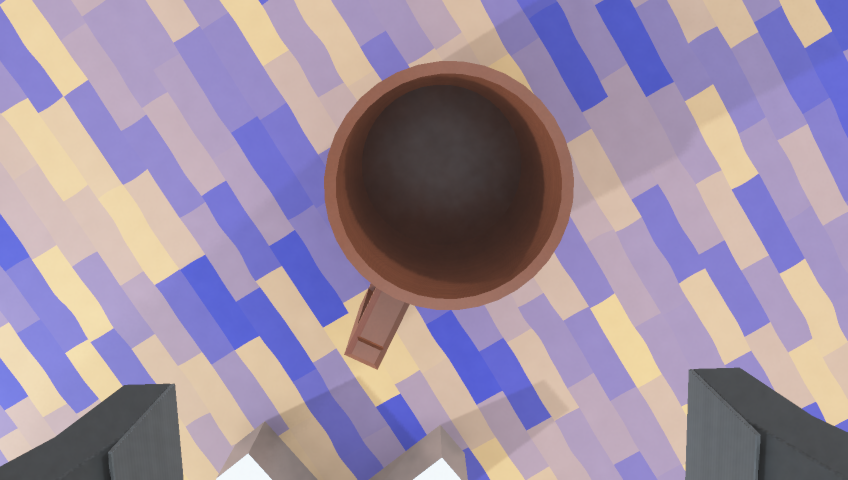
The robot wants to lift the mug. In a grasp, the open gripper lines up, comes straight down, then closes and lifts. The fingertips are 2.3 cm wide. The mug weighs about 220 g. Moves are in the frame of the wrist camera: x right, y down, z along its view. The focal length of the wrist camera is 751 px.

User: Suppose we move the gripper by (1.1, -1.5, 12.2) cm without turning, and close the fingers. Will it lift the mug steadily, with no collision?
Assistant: Yes.
